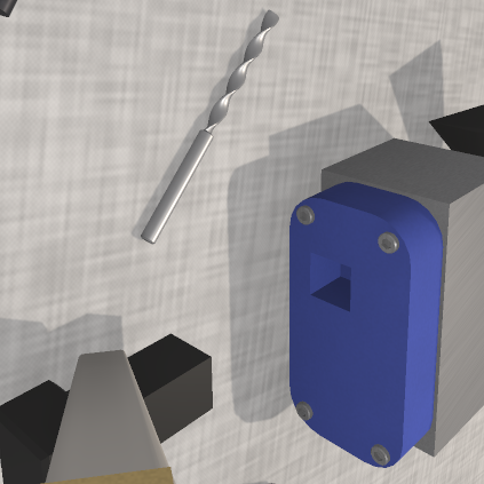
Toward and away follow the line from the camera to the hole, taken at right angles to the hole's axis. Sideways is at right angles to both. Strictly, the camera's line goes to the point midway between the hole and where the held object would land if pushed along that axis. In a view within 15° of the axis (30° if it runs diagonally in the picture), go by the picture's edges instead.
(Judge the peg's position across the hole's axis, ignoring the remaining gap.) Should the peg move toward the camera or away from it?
away
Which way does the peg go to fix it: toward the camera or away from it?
Away from the camera, 1 mm.
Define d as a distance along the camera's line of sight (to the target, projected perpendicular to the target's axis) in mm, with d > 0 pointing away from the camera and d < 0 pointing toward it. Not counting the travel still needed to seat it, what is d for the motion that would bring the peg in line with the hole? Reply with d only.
1
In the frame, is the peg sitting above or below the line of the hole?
Below
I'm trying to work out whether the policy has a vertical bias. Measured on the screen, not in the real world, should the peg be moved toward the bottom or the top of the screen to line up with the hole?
Top
